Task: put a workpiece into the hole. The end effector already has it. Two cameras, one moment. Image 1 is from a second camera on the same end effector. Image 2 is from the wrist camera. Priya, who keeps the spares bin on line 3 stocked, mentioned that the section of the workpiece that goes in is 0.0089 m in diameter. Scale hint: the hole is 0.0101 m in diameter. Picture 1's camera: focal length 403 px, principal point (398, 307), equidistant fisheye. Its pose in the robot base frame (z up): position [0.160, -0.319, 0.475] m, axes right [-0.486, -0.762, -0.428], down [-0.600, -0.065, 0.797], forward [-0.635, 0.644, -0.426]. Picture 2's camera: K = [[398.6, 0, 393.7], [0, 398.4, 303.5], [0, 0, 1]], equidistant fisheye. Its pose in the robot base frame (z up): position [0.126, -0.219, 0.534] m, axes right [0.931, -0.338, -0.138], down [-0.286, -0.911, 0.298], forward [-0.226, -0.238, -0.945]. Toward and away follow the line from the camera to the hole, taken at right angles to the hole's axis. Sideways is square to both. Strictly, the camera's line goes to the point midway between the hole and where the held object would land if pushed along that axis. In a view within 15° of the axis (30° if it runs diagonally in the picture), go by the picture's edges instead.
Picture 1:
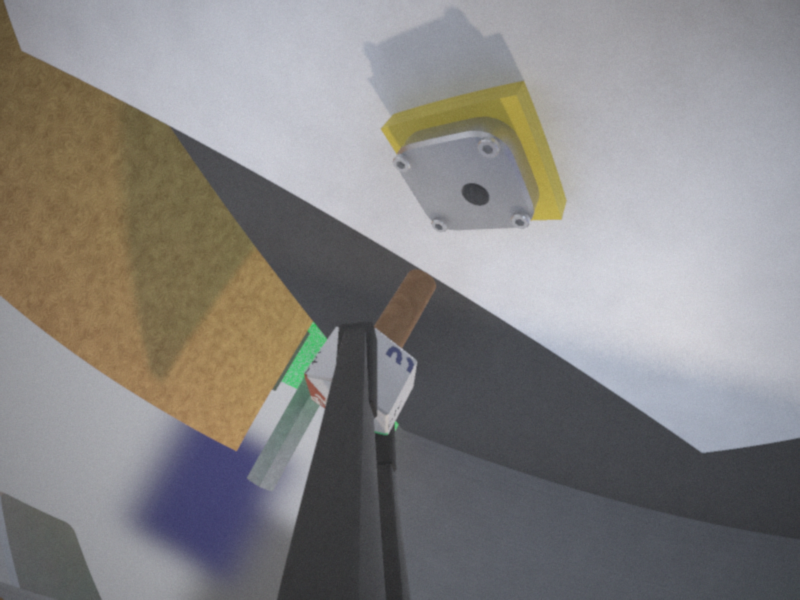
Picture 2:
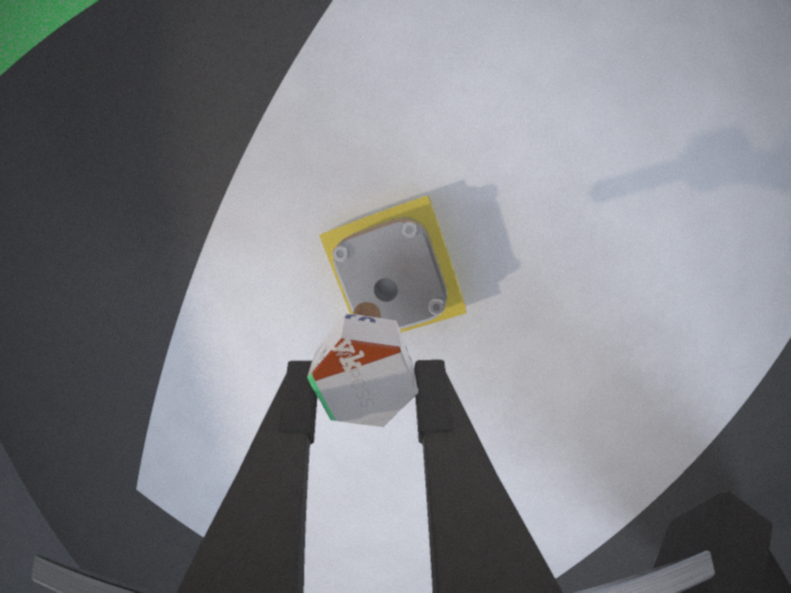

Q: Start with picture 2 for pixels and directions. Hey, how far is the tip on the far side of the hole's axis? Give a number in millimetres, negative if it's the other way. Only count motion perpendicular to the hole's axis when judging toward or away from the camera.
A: -2

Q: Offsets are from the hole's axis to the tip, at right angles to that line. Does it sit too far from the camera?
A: No.

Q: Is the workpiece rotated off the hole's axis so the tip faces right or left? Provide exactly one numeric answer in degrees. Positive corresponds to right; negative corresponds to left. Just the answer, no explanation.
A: -10
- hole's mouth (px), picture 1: (475, 194)
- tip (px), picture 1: (422, 279)
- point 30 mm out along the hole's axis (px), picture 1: (442, 259)
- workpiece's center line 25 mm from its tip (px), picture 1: (383, 344)
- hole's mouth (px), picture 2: (385, 290)
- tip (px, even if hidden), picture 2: (366, 314)
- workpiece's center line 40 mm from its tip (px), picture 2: (363, 377)
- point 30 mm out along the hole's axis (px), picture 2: (371, 313)
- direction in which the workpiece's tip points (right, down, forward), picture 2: [-0.04, -0.33, 0.94]
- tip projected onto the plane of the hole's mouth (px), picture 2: (386, 283)
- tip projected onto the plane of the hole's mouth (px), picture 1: (467, 192)
